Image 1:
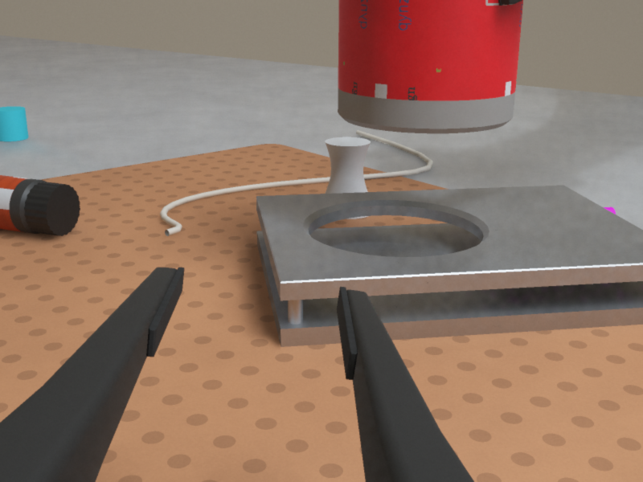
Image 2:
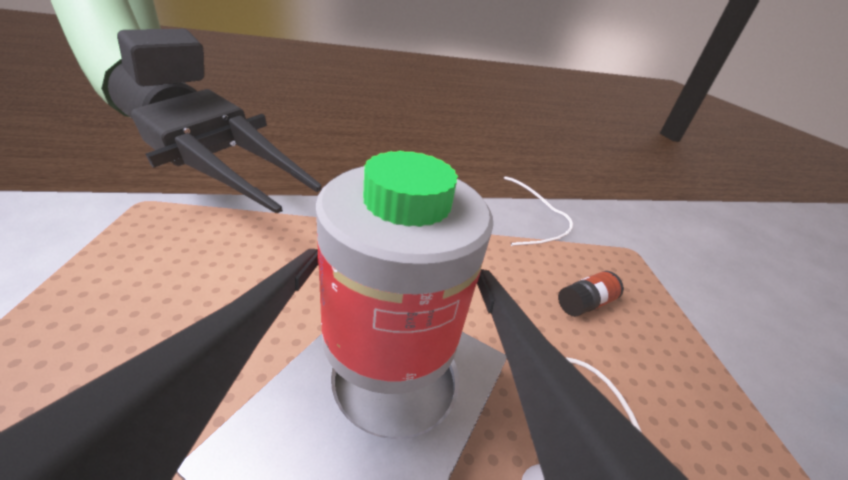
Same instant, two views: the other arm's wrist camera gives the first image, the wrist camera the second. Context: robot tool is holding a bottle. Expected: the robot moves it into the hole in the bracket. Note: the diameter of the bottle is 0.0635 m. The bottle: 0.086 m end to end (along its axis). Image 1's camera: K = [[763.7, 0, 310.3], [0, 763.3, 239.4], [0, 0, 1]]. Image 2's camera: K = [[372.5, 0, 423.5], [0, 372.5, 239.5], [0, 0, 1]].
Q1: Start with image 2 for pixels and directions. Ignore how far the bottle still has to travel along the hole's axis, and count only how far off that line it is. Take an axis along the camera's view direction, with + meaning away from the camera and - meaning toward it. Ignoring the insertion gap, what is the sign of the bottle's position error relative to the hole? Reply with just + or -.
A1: -
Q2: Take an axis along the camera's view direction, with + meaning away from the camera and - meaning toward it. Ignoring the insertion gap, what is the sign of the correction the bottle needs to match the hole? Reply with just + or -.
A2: +
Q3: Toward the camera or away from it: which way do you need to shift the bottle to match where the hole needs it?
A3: Away
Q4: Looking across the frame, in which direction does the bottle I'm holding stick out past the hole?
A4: To the left.
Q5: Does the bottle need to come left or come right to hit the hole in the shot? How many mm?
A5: Right, 5.6 mm
